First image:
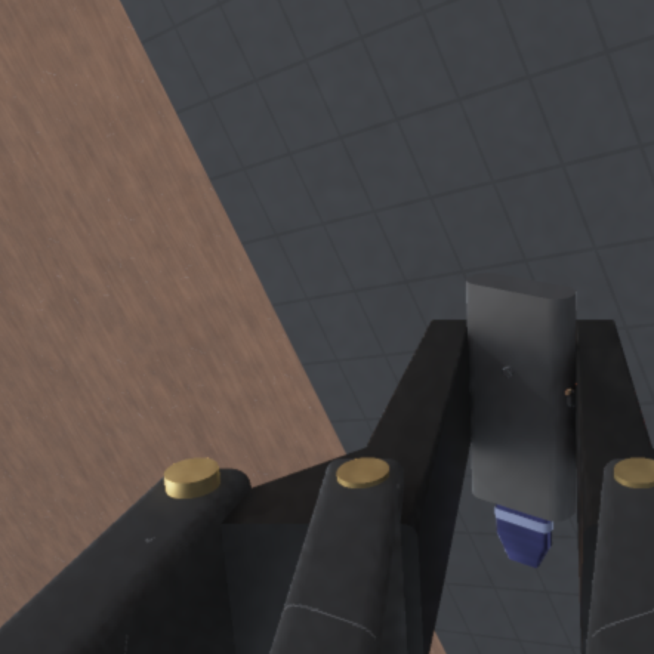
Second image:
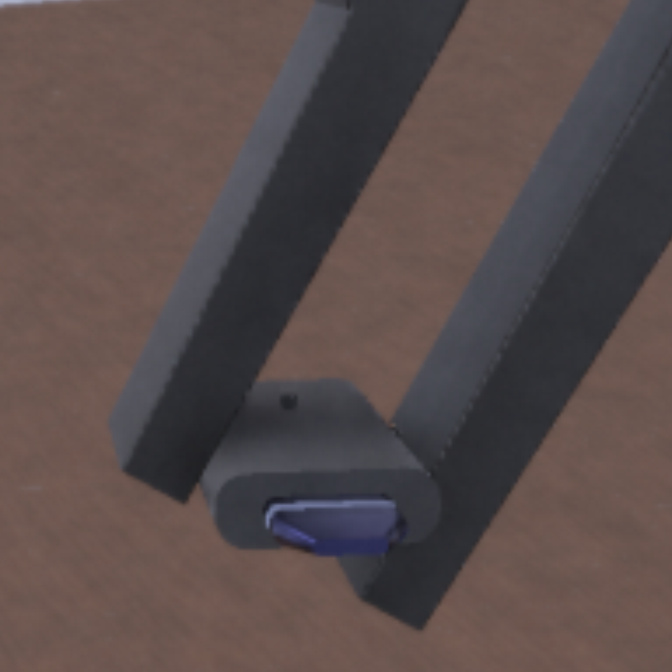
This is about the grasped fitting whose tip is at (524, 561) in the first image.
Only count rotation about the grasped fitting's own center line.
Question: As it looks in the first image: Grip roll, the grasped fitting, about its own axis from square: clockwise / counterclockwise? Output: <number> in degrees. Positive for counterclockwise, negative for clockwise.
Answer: -30
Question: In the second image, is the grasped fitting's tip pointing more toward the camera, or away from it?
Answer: Toward
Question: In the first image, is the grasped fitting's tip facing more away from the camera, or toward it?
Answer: Away
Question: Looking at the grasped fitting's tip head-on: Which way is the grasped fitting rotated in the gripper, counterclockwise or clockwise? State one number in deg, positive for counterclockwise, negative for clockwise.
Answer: 30
